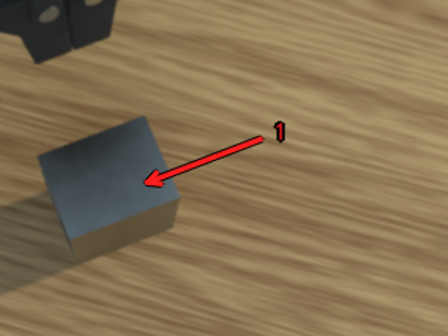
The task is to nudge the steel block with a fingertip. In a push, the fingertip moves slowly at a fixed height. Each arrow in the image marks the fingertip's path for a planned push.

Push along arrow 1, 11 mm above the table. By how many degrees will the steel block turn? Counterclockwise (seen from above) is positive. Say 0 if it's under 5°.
0
